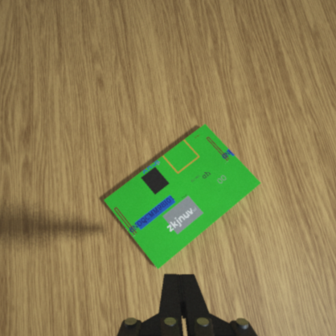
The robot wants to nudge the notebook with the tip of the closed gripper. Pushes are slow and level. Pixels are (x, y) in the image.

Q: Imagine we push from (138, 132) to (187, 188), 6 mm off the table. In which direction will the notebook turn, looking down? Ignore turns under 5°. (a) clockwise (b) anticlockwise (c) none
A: a
